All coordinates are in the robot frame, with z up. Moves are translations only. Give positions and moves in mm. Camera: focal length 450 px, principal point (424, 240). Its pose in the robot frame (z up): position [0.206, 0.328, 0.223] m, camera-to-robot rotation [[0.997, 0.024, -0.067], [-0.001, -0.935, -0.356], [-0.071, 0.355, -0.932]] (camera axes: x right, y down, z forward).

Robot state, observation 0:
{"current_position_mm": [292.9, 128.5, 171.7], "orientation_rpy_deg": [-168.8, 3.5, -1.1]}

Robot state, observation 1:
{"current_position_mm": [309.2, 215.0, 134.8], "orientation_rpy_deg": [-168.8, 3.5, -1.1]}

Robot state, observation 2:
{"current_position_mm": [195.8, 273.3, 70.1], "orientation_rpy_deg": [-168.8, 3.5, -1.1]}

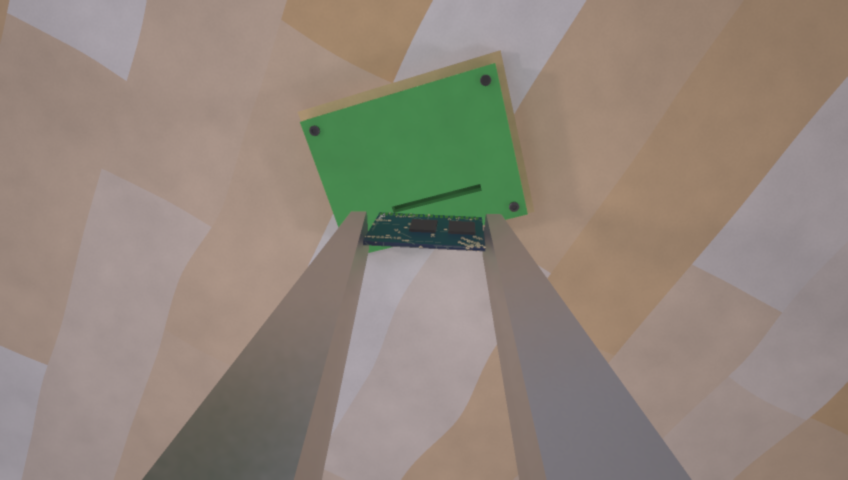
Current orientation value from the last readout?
[-168.8, 3.5, -1.1]

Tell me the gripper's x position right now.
195.8

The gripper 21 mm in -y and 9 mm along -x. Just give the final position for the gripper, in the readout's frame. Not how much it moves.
[186.8, 252.3, 70.1]
